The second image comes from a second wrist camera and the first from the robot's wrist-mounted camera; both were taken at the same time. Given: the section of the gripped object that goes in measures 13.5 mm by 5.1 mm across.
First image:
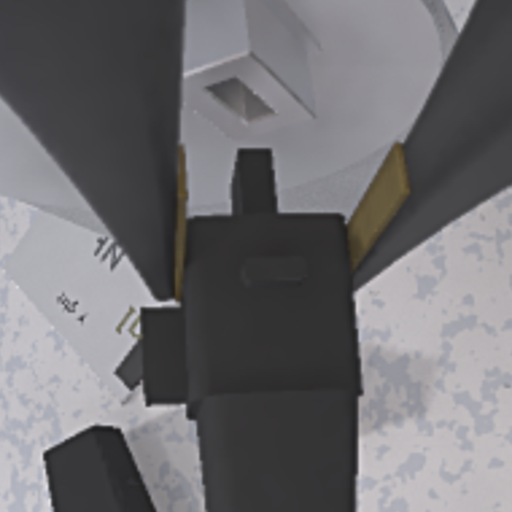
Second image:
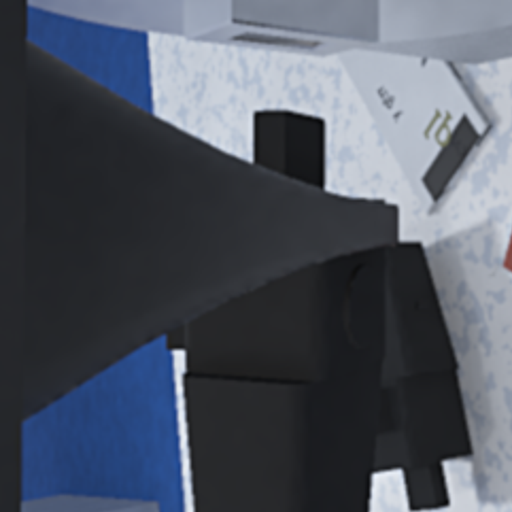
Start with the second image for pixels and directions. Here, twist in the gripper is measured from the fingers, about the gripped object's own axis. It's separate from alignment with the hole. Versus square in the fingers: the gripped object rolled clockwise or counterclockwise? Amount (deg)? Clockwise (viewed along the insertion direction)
0 degrees

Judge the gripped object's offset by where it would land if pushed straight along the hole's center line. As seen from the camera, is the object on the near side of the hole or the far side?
far

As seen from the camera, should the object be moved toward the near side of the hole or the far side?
near

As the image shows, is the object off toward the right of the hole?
Yes

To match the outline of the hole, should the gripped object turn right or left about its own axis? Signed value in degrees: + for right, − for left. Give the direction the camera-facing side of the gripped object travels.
-33

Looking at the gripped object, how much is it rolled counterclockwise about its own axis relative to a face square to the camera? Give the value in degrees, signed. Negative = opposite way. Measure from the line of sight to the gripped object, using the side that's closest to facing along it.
28
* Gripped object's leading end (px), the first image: (249, 167)
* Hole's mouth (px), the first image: (241, 102)
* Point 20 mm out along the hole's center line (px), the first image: (253, 220)
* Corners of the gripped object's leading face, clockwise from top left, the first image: (237, 148), (270, 148), (260, 183), (230, 184)
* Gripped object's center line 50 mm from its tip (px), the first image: (274, 502)
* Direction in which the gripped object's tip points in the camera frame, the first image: [-0.04, -0.99, 0.13]
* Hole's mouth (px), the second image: (282, 41)
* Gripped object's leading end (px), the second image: (290, 114)
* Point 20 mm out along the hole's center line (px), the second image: (282, 178)
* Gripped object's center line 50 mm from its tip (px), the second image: (289, 453)
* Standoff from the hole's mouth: 10.5 mm
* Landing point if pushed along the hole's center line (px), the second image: (290, 43)
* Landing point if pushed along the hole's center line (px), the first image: (243, 107)

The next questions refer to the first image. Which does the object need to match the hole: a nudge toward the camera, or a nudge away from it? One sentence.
It needs a nudge toward the camera.
